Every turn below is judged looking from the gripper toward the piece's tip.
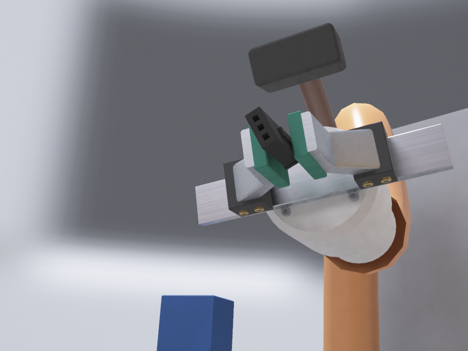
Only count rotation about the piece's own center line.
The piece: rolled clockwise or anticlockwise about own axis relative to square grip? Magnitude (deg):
clockwise, 18.2°
